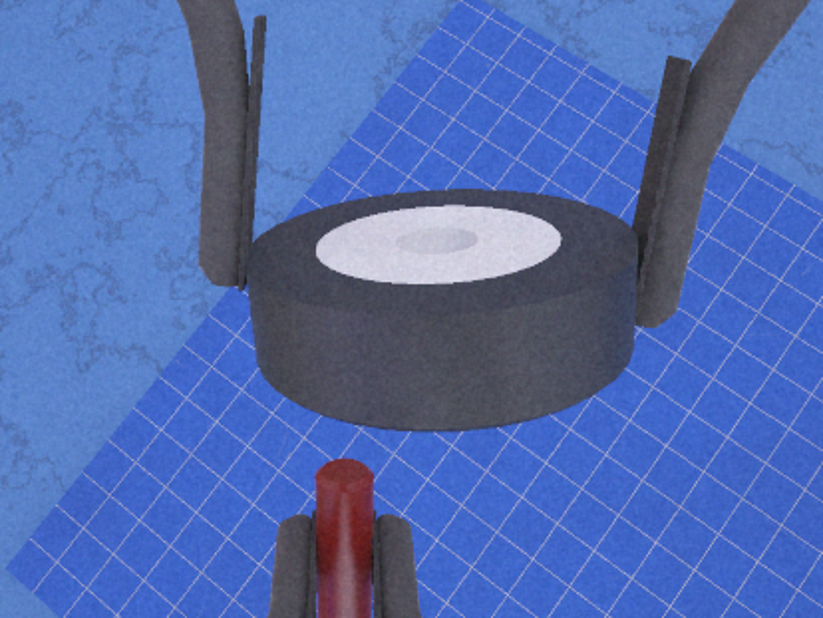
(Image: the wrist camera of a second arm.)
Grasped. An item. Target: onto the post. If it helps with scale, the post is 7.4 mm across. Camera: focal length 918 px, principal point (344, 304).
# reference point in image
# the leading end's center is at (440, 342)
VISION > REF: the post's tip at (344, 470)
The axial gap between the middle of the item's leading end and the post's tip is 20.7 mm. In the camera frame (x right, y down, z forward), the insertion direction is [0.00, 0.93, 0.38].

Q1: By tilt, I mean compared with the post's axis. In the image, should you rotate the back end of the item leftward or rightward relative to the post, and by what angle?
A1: Rightward, 4.4°

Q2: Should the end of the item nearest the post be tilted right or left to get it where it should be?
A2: left

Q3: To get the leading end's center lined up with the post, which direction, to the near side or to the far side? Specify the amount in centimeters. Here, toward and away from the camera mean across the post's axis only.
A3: 0.6 cm to the far side

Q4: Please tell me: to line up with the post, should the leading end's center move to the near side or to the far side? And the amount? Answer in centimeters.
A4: 0.6 cm to the far side
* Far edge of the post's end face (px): (345, 458)
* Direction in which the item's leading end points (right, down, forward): [0.08, 0.93, 0.37]
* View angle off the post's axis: 57.7 degrees
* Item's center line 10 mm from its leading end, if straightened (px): (444, 257)
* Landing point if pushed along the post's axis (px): (434, 500)
